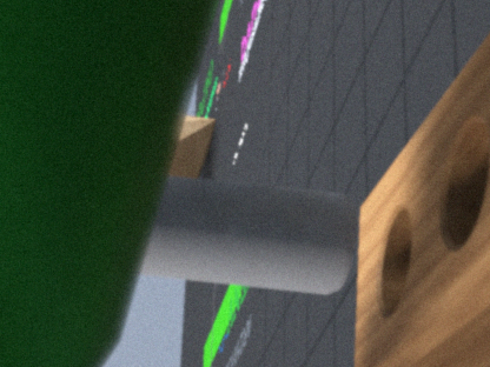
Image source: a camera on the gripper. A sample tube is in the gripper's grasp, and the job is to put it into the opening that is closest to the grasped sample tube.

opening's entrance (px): (393, 261)
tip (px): (342, 245)
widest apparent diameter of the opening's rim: 107 px
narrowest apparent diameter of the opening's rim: 30 px
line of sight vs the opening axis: 75 deg
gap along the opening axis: 6.2 mm
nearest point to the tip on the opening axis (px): (334, 255)
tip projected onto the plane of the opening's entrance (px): (402, 250)
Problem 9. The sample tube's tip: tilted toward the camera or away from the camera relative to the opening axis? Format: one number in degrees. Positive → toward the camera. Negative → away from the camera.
-1
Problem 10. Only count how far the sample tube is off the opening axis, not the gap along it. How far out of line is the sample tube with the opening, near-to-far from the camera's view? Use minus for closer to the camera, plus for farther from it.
-3.1 mm
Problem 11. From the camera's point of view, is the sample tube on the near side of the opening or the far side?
The near side.
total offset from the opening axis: 3.3 mm
